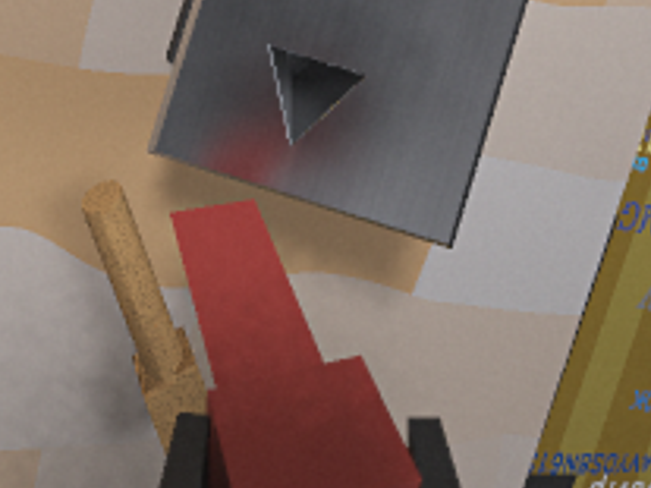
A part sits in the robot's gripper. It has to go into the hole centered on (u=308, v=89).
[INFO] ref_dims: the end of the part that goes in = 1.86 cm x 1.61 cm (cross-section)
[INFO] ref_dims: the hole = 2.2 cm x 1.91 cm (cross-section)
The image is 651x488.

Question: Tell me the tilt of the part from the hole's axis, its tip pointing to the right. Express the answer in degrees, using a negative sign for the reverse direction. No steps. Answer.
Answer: -17.8
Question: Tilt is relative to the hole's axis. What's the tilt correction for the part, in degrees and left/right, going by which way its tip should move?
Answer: 17.8° right
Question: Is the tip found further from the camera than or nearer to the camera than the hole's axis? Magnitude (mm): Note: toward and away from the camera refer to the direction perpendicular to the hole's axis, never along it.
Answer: Further, 31 mm
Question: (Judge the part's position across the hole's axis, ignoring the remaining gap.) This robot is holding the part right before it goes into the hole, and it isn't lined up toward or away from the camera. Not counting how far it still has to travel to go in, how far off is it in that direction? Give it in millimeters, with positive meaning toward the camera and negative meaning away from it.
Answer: -31 mm
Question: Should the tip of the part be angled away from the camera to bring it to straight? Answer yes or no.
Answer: yes
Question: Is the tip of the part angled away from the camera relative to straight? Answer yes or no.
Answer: no
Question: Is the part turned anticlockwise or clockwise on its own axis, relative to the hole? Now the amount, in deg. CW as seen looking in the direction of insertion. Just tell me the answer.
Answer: Anticlockwise, 16.5 degrees
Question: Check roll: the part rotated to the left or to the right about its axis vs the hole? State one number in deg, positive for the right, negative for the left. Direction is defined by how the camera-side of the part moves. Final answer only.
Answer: -16.5
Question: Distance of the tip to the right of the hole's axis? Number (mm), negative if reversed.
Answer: -19
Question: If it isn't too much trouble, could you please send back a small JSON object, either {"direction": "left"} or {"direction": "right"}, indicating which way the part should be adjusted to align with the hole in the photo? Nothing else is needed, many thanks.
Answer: {"direction": "right"}
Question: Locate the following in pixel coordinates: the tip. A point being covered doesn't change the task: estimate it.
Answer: (211,229)
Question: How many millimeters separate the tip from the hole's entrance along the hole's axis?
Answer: 2 mm
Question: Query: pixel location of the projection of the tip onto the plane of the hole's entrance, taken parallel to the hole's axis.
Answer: (213,223)
